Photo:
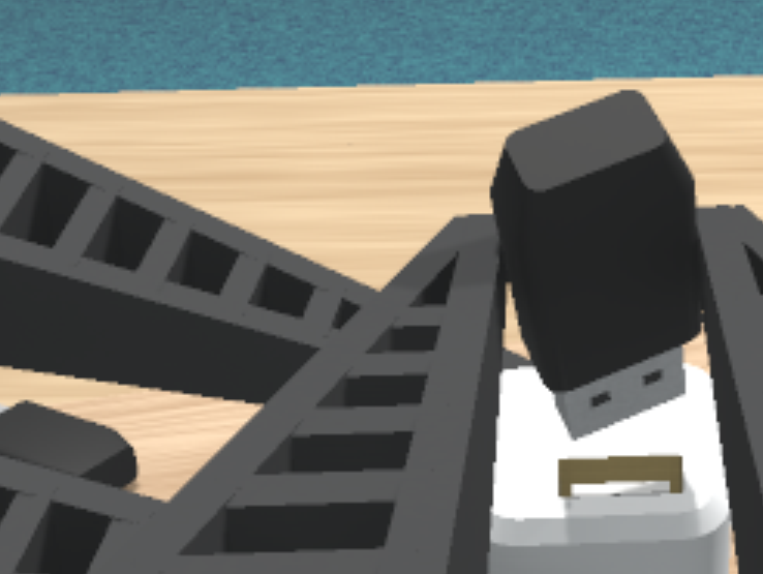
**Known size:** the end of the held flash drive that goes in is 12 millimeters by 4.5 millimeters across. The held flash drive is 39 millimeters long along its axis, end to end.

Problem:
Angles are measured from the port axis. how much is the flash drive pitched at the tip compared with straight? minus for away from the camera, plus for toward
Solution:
-10°
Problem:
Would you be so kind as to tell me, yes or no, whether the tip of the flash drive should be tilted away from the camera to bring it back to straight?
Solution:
No
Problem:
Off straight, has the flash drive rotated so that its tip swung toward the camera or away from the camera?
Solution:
Away from the camera
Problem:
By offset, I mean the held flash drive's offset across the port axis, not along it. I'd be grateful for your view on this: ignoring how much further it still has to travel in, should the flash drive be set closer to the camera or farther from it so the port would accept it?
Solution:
closer
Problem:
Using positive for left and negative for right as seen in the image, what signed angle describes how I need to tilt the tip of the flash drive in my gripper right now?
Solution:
3°
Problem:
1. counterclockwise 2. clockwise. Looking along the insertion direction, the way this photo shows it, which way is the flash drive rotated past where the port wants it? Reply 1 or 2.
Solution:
1
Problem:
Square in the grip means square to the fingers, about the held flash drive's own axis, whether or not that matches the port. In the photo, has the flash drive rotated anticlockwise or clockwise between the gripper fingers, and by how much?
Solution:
It has rotated 22° anticlockwise between the fingers.
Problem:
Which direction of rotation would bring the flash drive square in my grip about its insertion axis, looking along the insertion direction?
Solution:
Clockwise
